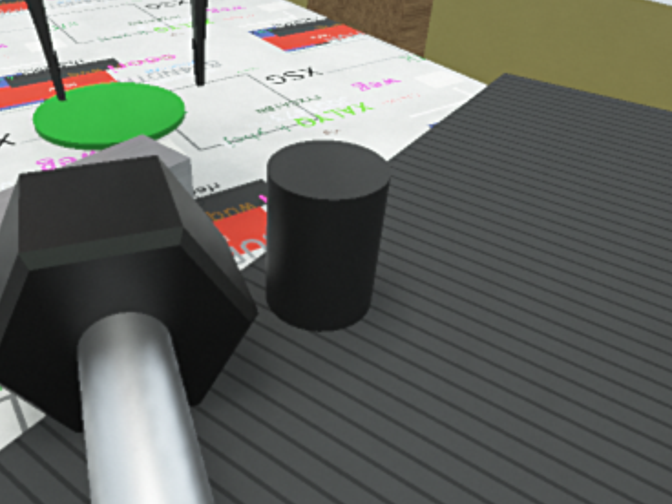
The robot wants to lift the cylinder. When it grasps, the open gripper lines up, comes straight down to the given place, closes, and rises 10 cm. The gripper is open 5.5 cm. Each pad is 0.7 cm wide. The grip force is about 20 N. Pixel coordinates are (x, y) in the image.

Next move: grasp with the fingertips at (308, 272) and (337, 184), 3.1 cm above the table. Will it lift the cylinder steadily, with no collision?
Yes.
